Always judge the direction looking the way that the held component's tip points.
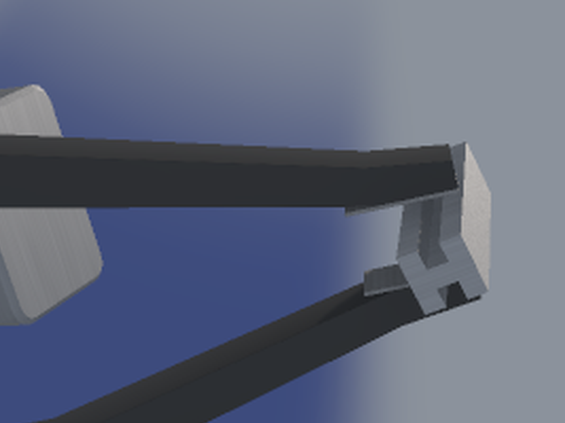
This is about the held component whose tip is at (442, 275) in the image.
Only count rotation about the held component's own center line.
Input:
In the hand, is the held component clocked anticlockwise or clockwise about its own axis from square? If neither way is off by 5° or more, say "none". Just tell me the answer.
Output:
clockwise
